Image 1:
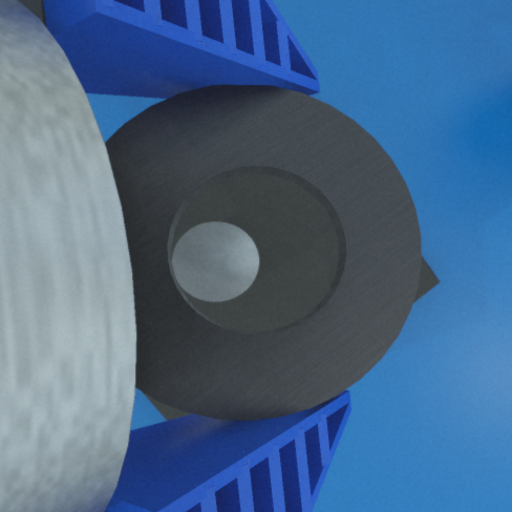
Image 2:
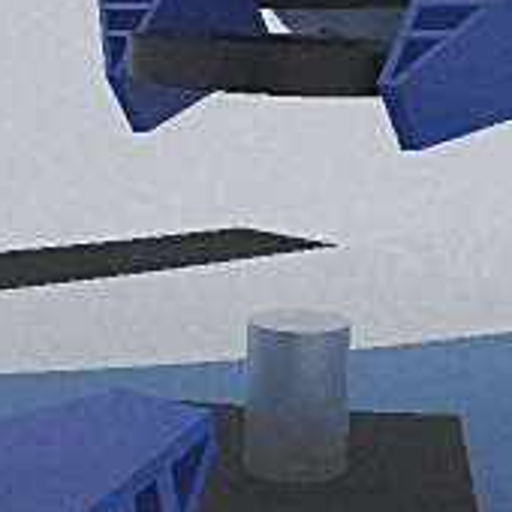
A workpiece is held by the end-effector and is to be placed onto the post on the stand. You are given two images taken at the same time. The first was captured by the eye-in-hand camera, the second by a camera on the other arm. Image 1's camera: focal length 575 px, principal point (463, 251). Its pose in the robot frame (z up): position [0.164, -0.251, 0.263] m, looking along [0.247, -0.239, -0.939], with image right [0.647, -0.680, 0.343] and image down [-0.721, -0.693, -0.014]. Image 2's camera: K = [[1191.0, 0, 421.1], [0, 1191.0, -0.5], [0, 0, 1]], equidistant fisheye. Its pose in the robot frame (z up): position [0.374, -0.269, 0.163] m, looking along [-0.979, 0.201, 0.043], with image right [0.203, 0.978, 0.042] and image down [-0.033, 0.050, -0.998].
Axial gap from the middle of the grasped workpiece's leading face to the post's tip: 0.045 m
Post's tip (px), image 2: (298, 320)
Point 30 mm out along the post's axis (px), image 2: (304, 160)
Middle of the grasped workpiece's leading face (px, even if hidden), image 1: (259, 251)
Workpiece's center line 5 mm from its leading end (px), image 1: (261, 250)
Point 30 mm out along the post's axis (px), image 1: (207, 262)
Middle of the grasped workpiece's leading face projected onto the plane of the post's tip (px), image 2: (272, 329)
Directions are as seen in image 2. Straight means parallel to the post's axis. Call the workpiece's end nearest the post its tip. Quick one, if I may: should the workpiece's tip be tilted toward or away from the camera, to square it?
Toward
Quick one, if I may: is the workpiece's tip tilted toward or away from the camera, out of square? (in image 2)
Away
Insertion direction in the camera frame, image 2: [-0.04, 1.00, -0.04]
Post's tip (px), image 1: (216, 261)
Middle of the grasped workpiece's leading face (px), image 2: (281, 80)
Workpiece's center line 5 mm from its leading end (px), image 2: (282, 52)
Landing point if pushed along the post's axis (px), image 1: (257, 254)
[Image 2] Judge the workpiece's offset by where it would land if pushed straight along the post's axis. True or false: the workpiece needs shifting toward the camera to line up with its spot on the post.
False
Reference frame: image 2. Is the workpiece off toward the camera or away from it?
toward
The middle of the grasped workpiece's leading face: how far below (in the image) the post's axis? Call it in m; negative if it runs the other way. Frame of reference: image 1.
-0.002
